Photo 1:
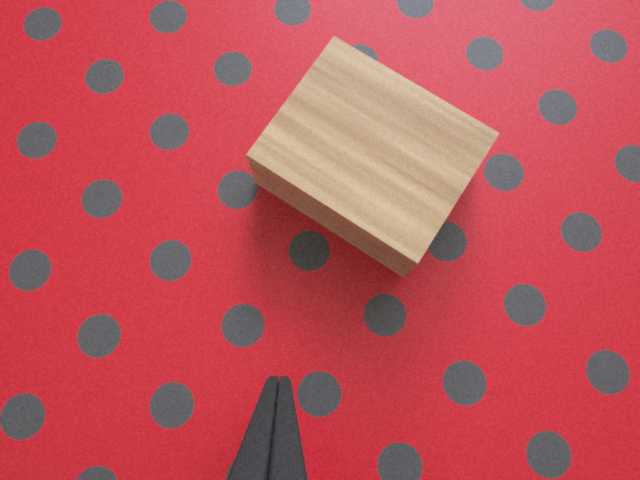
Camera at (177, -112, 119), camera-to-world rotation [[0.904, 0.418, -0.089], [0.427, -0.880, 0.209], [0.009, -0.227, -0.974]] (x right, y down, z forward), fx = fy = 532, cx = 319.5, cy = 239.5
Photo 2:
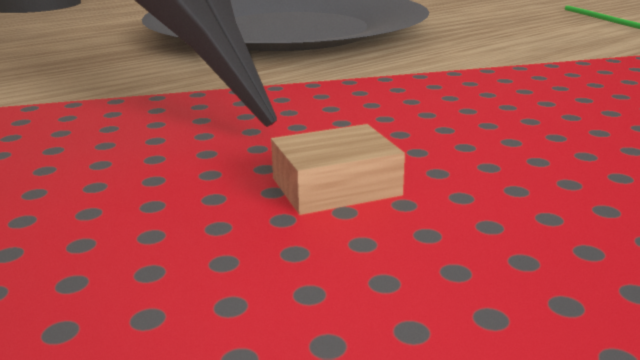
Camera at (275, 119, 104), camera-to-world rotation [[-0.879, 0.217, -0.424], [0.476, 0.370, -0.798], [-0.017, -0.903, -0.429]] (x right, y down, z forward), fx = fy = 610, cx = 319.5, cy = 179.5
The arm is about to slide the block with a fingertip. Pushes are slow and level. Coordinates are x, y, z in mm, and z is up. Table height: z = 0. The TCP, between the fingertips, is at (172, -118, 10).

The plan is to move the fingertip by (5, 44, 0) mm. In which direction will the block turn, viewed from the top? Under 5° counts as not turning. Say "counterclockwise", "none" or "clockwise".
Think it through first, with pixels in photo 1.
The push goes from (279, 384) to (391, 204).
In photo 1, it goes mostly up.
The center of mass is at (369, 159).
The push's line passes right of the center of mass.
Pushing up, right of the center of mass, turns it counterclockwise.
Answer: counterclockwise
